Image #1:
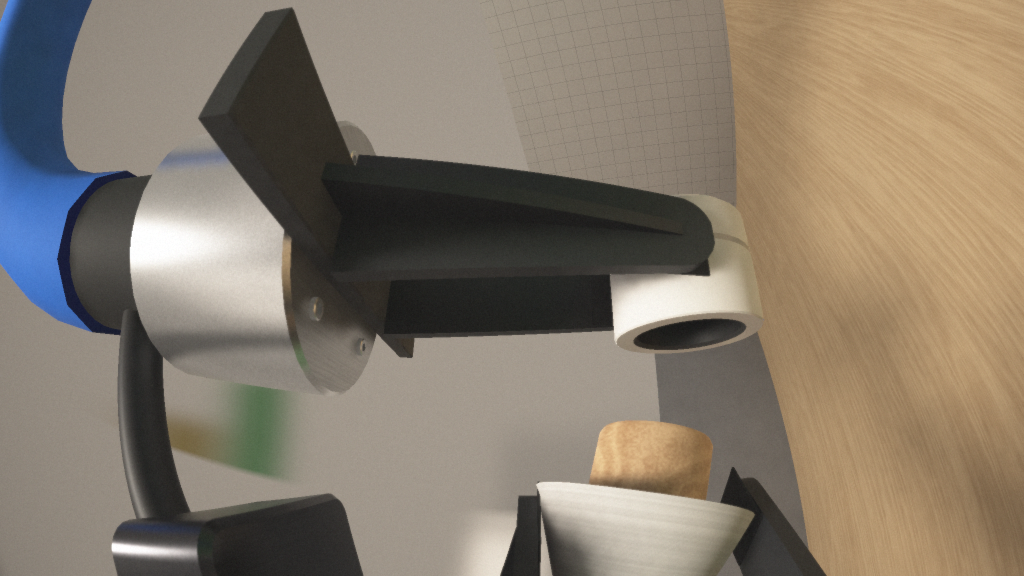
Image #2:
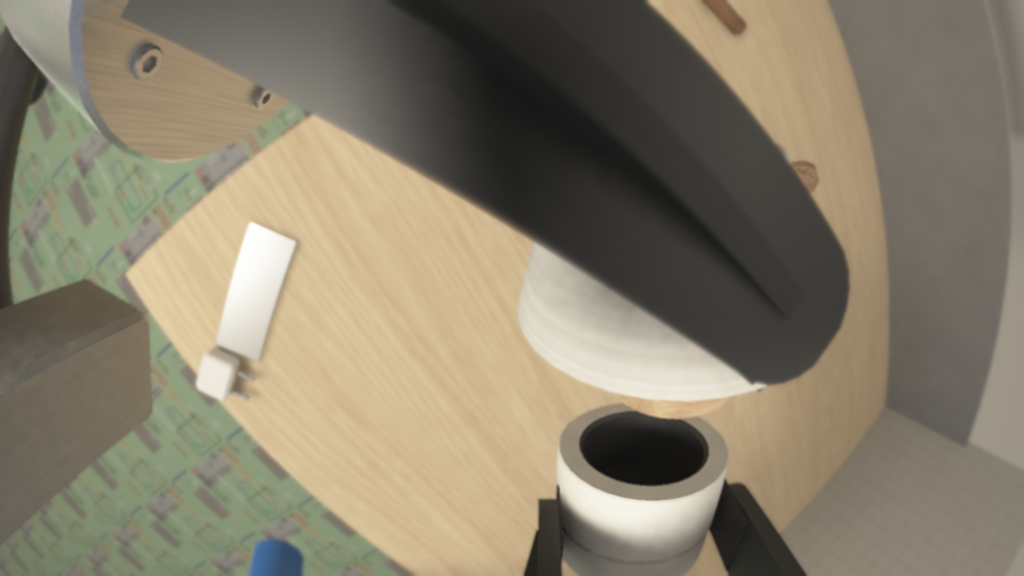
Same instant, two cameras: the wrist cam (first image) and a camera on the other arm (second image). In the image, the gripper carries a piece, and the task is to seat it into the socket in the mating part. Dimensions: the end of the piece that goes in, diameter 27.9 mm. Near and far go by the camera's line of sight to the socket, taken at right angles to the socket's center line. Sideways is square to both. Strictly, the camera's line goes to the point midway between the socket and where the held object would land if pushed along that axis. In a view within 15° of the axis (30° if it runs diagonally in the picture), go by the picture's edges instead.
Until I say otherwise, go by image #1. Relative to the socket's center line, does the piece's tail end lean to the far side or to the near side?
Near side
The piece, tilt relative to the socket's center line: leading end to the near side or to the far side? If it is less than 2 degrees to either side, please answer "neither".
Far side
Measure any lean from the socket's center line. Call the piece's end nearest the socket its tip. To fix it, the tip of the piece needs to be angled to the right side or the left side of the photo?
It needs to be angled to the left side.
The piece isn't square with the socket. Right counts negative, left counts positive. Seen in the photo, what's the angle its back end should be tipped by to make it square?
-10°
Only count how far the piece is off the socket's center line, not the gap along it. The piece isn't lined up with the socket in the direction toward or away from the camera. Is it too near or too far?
Too near
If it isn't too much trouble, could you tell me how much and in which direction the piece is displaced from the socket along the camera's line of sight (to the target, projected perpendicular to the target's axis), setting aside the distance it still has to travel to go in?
4.1 mm toward the camera
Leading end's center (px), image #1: (656, 437)
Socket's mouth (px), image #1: (690, 336)
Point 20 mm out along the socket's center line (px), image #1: (696, 413)
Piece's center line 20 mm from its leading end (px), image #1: (641, 519)
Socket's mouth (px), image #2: (644, 443)
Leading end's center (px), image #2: (675, 363)
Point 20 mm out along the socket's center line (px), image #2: (654, 364)
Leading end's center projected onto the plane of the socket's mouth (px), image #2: (658, 473)
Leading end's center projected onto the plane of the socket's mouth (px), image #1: (650, 337)
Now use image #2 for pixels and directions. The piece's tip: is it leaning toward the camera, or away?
away
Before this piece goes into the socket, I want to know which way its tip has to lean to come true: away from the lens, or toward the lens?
Toward the lens
